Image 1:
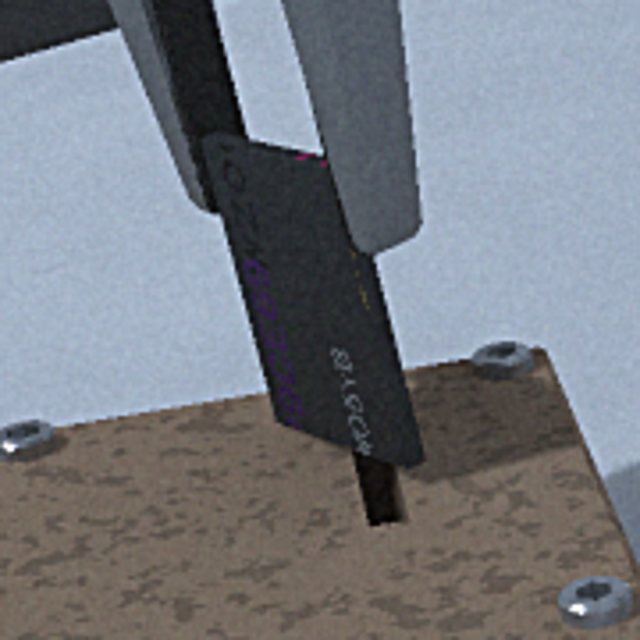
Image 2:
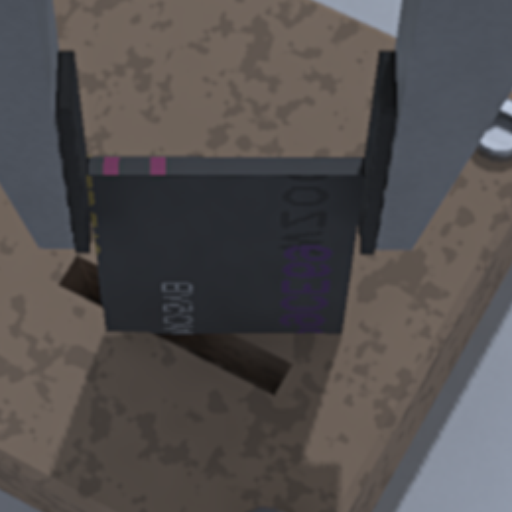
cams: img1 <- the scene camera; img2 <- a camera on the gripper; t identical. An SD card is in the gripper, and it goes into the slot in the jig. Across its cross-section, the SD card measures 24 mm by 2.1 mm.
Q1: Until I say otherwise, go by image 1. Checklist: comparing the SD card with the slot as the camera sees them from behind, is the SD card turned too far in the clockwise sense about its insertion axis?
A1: No
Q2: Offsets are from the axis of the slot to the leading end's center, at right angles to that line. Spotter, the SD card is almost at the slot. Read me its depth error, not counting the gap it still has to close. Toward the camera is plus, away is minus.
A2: -4.8 mm
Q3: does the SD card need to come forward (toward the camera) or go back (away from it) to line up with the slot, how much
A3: forward, 4.8 mm
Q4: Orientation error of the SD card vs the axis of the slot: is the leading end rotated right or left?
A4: right
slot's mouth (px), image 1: x=375, y=468
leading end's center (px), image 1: x=349, y=442
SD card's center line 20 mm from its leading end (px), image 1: x=301, y=261
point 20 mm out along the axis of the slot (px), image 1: x=352, y=281
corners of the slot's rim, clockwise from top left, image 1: x=344, y=421, x=382, y=414, x=409, y=520, x=369, y=527
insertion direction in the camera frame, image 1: [0.07, 0.96, 0.26]
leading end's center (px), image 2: x=223, y=324
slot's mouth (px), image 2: x=173, y=324
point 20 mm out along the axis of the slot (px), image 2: x=153, y=250
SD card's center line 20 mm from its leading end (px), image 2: x=224, y=231
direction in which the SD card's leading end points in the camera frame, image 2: [0.04, 0.37, 0.93]
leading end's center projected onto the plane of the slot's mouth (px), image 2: x=224, y=328
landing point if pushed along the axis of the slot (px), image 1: x=350, y=452
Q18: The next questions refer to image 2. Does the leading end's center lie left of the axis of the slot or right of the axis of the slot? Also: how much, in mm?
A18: 4.9 mm right
